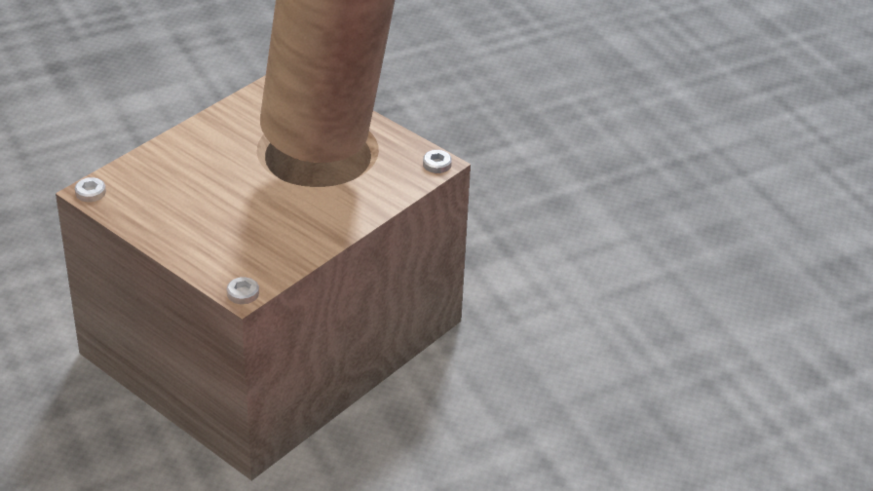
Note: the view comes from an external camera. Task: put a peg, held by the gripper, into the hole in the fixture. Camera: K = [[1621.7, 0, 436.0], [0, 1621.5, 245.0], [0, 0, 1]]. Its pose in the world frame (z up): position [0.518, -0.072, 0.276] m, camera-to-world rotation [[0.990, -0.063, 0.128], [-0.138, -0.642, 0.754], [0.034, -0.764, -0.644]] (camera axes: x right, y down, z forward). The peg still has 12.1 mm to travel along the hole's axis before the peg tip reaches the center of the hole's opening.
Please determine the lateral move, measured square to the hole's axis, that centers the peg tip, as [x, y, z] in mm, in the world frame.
[1.5, 8.5, 0.0]
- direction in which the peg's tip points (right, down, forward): [-0.18, 0.69, 0.71]
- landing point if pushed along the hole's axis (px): (314, 172)

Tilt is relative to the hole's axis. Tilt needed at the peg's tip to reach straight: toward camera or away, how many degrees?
Toward, 6°

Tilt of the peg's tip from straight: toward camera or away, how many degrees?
Away, 6°
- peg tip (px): (313, 129)
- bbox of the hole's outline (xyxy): [264, 118, 370, 182]
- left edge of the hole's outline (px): (264, 150)

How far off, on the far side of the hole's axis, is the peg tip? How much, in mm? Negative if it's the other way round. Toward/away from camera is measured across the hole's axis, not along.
-8.6

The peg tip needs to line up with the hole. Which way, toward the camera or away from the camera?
away

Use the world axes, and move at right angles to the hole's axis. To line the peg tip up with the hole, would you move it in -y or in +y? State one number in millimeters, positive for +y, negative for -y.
8.5

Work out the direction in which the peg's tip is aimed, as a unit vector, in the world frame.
[-0.13, 0.12, -0.98]

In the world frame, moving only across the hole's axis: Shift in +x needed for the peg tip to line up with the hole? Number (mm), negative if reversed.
1.5
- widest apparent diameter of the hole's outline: 106 px
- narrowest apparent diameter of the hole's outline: 63 px
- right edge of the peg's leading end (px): (361, 133)
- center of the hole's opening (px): (317, 149)
